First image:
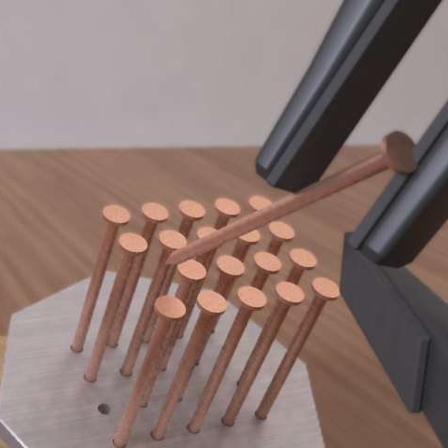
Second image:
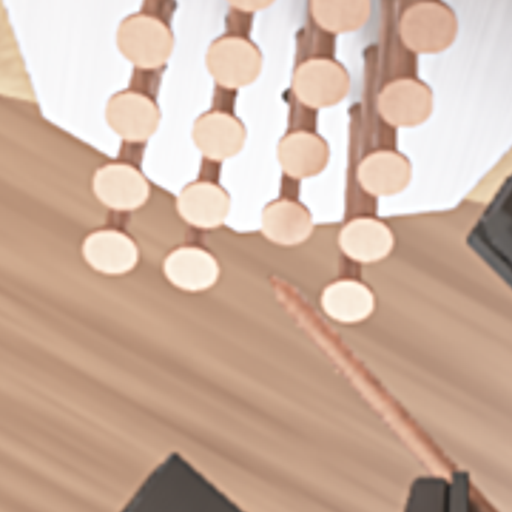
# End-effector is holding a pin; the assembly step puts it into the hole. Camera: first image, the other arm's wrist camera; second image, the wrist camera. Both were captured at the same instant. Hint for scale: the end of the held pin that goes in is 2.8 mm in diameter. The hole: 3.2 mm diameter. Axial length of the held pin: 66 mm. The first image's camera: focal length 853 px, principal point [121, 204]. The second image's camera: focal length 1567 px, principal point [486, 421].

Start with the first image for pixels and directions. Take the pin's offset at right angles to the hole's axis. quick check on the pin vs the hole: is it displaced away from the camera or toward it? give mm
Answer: away from the camera, 2 mm
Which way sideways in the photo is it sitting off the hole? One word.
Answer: right
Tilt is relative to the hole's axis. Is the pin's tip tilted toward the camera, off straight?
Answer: No.
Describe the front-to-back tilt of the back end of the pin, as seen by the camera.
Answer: Leaning toward the camera
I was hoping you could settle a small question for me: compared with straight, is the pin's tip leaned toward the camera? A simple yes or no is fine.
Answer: No
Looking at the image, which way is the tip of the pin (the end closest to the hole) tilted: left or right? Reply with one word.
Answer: left
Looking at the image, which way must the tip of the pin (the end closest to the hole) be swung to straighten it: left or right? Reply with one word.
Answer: right
